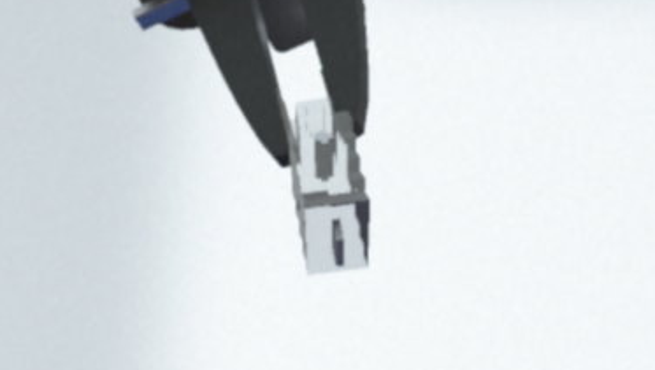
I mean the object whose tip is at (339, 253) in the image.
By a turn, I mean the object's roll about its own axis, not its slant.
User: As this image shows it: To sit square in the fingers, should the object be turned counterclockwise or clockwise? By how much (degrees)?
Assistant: 19 deg counterclockwise
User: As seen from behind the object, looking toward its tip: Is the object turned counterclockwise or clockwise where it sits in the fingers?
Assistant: Counterclockwise
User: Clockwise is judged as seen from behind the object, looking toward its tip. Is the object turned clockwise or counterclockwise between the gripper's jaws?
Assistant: Counterclockwise
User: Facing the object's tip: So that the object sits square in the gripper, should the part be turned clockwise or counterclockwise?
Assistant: Counterclockwise
